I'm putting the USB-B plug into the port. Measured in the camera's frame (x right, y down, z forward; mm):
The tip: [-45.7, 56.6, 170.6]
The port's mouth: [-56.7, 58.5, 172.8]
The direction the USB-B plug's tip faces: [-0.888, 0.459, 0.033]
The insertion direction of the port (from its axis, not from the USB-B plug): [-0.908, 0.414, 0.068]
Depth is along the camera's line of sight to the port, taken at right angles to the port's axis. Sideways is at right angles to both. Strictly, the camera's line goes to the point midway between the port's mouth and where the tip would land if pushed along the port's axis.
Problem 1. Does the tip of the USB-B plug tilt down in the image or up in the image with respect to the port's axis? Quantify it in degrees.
Down, 3°

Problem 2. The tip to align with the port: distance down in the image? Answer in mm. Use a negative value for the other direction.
-3.1

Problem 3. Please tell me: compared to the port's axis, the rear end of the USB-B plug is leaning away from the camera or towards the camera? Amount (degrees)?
Away, 1°

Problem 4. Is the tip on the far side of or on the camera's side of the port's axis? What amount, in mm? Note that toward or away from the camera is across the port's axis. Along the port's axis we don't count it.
Camera's side, 0.8 mm
